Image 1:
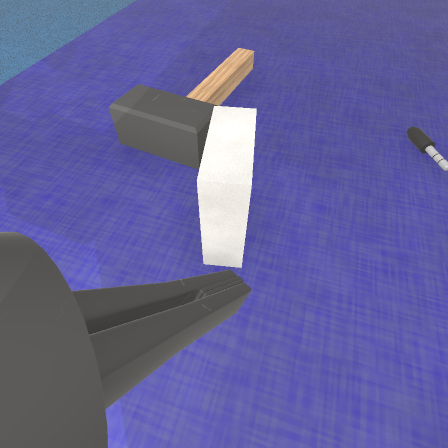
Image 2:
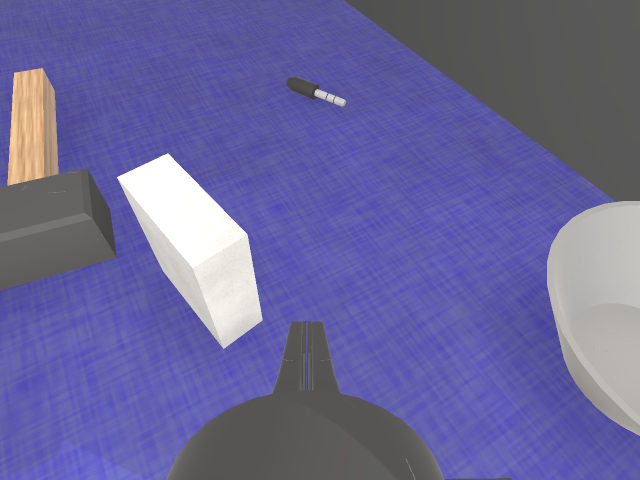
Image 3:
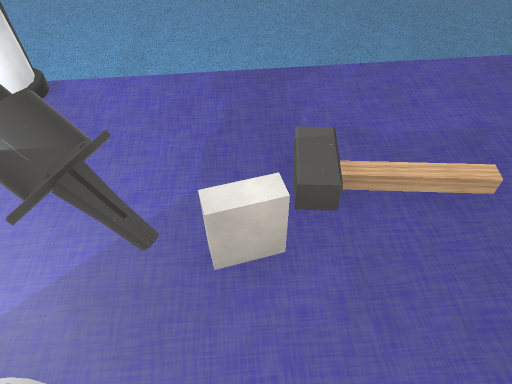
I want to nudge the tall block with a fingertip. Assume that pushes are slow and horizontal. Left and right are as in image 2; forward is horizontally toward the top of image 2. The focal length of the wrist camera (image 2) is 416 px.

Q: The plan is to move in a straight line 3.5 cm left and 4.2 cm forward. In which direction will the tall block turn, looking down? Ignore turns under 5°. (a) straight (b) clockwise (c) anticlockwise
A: c
